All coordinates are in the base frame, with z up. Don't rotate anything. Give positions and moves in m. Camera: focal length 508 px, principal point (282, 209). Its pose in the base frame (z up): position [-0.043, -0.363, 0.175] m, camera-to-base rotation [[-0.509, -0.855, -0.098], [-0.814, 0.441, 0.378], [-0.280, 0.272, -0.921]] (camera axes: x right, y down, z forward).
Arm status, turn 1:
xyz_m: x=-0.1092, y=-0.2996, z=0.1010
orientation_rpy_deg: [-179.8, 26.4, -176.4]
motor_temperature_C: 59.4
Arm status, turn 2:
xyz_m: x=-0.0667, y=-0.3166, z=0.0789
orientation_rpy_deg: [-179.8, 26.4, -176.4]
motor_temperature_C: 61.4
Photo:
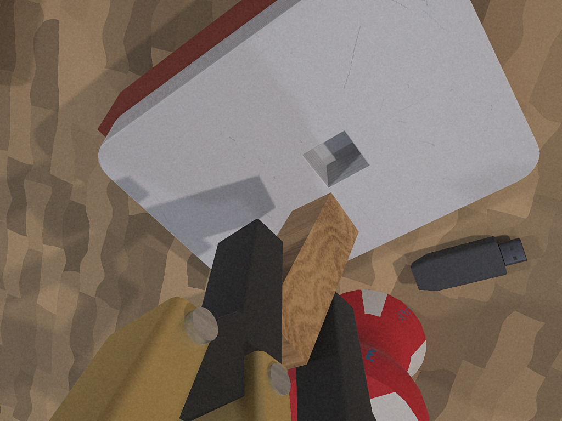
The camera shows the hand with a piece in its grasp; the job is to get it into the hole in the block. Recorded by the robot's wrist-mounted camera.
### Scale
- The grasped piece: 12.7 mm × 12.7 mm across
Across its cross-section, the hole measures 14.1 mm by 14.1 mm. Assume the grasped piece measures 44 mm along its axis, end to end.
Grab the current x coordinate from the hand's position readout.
-0.0667
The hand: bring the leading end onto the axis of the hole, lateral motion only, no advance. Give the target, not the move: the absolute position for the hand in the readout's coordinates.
x=-0.0672, y=-0.3213, z=0.0786
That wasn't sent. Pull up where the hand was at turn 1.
x=-0.1092, y=-0.2996, z=0.1010
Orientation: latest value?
[-179.8, 26.4, -176.4]
